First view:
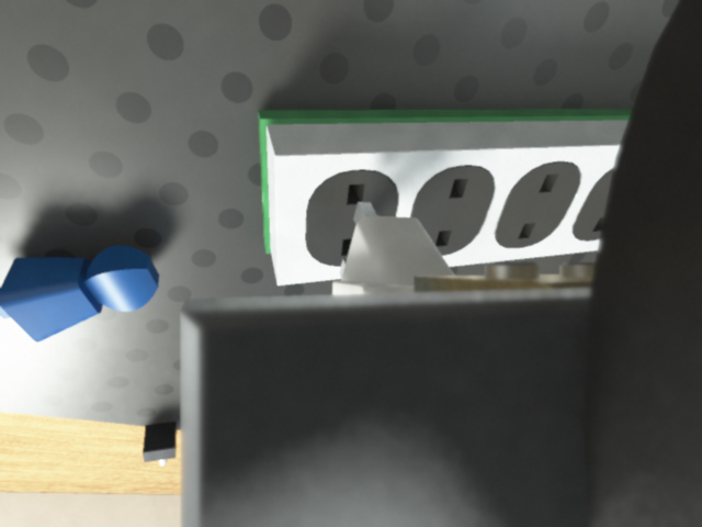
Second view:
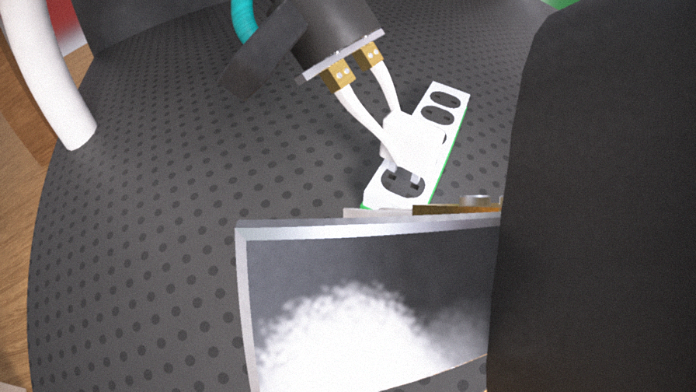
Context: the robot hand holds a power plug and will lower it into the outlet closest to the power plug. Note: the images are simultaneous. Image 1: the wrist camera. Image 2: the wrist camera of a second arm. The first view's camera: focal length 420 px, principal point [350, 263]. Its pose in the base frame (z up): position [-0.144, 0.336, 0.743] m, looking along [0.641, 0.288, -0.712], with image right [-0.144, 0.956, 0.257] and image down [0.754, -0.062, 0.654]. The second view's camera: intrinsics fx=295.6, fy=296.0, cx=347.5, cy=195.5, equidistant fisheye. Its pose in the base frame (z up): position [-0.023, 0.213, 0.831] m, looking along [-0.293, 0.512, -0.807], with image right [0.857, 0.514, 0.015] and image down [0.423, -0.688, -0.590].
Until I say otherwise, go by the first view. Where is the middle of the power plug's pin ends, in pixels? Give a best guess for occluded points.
[353, 238]
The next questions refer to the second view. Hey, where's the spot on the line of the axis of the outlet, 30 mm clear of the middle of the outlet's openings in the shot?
[409, 158]
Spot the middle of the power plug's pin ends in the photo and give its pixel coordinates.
[403, 175]
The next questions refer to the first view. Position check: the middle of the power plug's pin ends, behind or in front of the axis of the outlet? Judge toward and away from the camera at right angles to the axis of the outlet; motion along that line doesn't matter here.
in front
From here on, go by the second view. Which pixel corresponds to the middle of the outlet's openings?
[403, 181]
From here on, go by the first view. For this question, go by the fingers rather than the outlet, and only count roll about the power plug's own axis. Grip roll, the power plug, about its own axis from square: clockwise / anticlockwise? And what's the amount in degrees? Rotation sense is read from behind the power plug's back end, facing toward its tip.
0.0°
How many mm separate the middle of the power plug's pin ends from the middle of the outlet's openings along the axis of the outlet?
10.0 mm
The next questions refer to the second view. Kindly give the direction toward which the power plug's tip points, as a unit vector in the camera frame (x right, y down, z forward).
[0.00, 0.60, 0.80]
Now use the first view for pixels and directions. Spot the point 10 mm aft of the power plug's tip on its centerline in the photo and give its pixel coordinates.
[362, 258]
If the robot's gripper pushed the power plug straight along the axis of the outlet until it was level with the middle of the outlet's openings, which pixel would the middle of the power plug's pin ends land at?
[345, 220]
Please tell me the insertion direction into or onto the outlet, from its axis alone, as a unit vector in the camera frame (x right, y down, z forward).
[-0.26, -0.65, 0.71]
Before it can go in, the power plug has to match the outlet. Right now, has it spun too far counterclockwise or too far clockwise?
clockwise
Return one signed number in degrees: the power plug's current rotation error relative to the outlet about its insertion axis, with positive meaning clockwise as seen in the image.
7.3
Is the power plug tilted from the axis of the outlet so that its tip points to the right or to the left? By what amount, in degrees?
0.4° left
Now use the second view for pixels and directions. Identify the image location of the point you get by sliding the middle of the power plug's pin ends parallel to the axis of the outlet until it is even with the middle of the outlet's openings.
[401, 183]
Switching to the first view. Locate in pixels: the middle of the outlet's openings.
[352, 222]
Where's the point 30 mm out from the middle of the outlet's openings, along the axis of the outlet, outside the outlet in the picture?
[378, 282]
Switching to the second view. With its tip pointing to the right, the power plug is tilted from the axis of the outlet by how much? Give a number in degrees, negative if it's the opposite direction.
0.7
